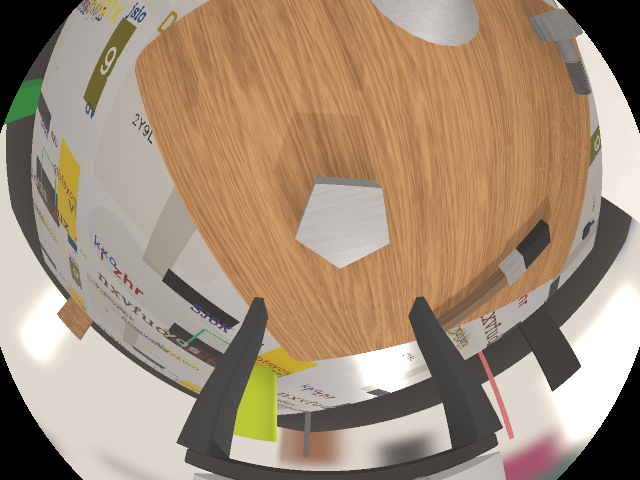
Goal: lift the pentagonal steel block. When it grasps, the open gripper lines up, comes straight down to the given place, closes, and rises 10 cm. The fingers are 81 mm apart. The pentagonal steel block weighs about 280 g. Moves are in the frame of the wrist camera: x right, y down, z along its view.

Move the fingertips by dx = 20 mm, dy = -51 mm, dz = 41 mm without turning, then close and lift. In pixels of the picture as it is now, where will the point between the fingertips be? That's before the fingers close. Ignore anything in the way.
(364, 220)

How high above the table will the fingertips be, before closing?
-12 mm

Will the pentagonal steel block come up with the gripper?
No
